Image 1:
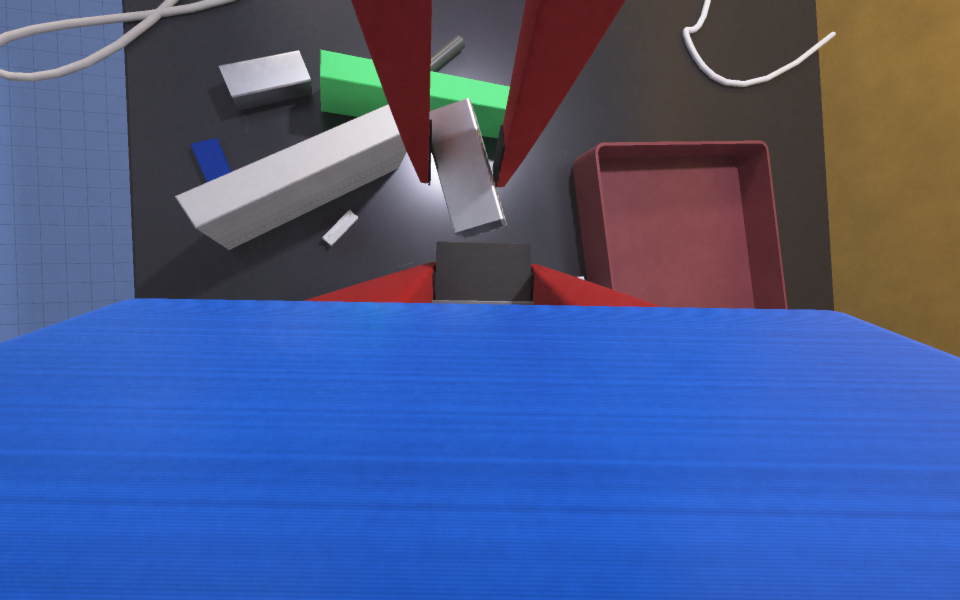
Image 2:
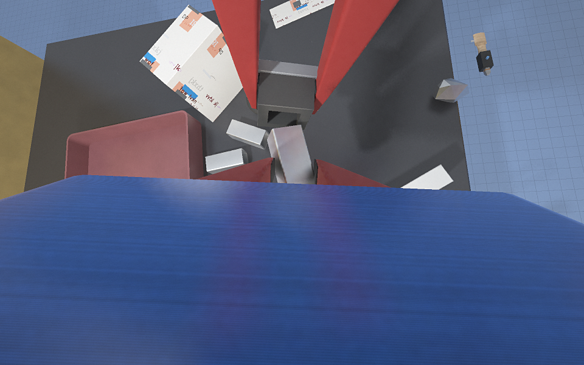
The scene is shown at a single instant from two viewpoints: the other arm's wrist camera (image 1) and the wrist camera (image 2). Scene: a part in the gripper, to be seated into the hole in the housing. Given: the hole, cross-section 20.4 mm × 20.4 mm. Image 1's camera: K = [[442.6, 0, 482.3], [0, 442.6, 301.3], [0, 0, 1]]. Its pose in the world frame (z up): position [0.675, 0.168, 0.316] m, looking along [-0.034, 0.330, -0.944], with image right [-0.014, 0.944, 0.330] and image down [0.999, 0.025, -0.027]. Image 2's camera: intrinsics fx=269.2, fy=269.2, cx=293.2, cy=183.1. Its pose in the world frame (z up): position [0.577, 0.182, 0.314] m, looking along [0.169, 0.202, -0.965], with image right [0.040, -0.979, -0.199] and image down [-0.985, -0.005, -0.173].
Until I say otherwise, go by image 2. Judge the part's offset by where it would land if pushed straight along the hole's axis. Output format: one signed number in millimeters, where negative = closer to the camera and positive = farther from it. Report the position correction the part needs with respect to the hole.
-3
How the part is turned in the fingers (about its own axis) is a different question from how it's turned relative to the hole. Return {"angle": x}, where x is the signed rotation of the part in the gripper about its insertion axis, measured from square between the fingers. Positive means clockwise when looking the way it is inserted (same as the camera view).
{"angle": 15}
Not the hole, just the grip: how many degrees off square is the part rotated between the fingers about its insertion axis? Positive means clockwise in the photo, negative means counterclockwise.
15°
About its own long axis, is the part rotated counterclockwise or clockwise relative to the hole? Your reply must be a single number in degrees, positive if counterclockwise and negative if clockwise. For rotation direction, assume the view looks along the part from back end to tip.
-7
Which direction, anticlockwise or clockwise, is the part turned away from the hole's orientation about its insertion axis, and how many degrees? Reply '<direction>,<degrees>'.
clockwise,7
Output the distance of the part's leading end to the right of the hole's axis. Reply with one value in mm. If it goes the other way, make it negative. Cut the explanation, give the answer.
1
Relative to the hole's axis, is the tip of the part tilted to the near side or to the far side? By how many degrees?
near side, 1°
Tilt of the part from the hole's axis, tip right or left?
left
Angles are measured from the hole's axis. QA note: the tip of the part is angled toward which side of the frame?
Left
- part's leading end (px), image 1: (481, 229)
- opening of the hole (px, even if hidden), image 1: (483, 249)
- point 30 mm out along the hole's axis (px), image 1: (485, 173)
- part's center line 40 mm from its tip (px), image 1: (454, 134)
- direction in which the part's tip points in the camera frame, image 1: [0.27, 0.96, -0.02]
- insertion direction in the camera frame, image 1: [-0.02, 1.00, -0.03]
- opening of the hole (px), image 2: (283, 118)
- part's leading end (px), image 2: (283, 132)
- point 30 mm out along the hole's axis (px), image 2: (281, 162)
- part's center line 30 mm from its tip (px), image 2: (294, 175)
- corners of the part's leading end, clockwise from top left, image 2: (271, 128), (301, 124), (293, 136), (266, 140)
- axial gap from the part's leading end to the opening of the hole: 8 mm
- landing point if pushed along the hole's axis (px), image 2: (284, 120)
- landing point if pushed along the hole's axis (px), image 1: (481, 250)
